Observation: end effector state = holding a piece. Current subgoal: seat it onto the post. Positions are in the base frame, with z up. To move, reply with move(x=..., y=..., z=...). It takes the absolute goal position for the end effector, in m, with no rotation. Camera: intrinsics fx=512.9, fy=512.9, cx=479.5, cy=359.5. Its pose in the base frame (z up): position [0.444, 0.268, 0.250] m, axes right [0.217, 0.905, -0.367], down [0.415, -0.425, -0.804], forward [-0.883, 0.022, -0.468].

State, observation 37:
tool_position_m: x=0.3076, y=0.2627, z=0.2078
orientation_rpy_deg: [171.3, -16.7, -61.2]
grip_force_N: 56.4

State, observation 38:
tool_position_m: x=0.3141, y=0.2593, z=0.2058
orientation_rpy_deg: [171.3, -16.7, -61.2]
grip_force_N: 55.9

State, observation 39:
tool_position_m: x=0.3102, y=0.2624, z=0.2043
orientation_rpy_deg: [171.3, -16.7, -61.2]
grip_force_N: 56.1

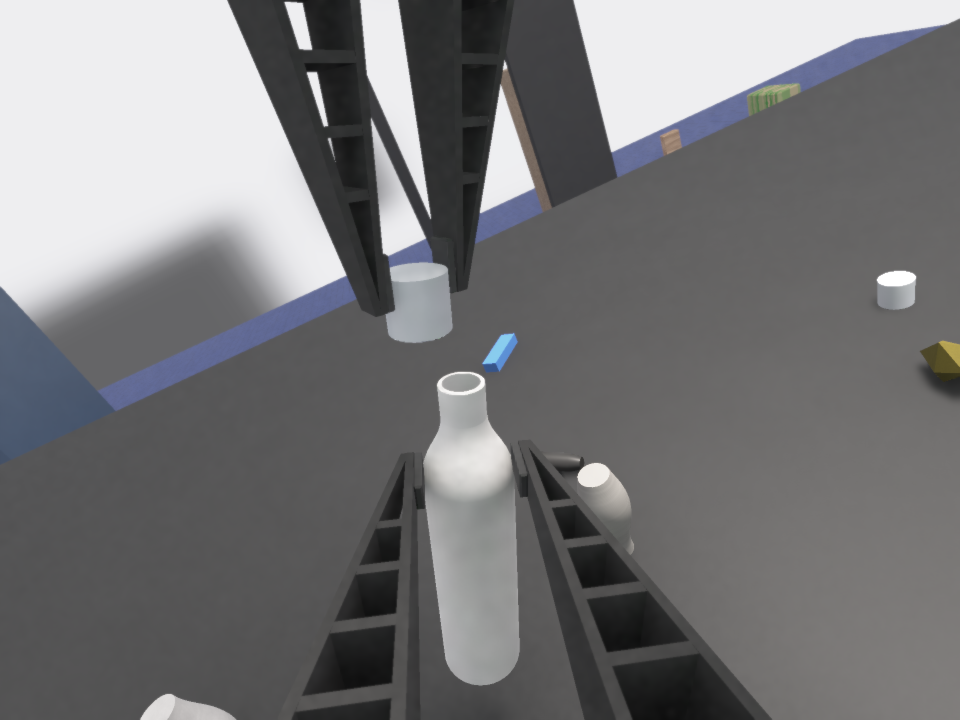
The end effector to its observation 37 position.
move(x=0.3076, y=0.2627, z=0.2078)
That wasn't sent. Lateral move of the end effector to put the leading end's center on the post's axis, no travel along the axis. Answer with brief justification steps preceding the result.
Now at x=0.3102, y=0.2624, z=0.2043
Move by x=0.0153, y=0.0075, z=-0.0026
x: 0.3102 + 0.0153 = 0.3255
y: 0.2624 + 0.0075 = 0.2699
z: 0.2043 - 0.0026 = 0.2017
Final answer: move(x=0.3255, y=0.2699, z=0.2017)
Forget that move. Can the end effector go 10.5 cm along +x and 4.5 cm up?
move(x=0.4152, y=0.2624, z=0.2493)
